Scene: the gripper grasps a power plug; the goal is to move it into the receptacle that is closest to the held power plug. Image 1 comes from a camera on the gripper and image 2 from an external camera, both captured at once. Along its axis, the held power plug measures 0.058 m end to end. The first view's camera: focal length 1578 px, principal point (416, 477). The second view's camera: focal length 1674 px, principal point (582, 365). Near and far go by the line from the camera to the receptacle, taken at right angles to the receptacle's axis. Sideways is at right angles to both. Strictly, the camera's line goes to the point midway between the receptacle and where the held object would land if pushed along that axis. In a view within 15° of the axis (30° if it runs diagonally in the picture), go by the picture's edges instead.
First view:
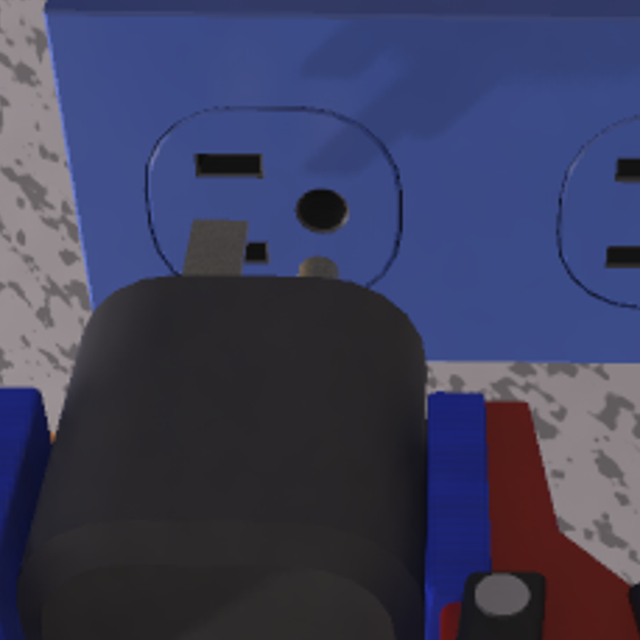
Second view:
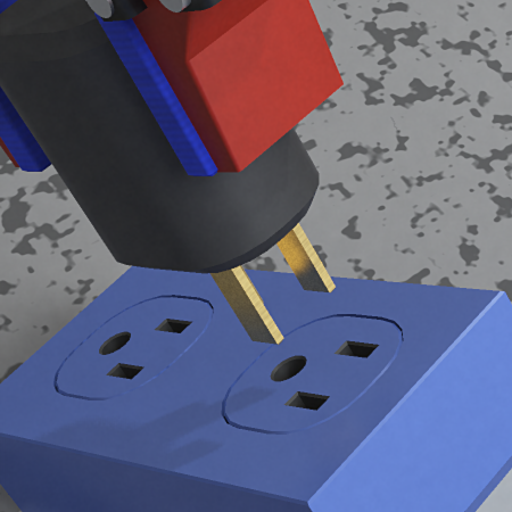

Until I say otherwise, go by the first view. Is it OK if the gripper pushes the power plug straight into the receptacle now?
Yes. It's lined up and straight, so guide it straight in.
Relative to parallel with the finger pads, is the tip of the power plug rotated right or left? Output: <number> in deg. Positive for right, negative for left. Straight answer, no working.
0
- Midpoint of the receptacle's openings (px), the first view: (274, 210)
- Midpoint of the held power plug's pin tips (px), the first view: (269, 269)
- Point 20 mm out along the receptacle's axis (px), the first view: (262, 309)
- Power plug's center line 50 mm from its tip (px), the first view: (228, 582)
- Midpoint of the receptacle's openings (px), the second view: (311, 371)
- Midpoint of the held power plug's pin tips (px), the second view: (274, 313)
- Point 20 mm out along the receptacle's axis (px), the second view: (252, 274)
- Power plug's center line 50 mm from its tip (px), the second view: (109, 41)
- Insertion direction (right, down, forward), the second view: [0.38, 0.76, 0.53]
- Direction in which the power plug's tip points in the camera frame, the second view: [0.37, 0.76, 0.54]
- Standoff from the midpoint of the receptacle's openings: 12.3 mm
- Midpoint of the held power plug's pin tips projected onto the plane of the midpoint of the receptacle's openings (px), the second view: (310, 371)
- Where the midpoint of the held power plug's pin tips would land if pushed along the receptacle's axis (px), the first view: (276, 210)
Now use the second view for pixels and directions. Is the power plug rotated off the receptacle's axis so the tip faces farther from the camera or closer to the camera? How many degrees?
0°
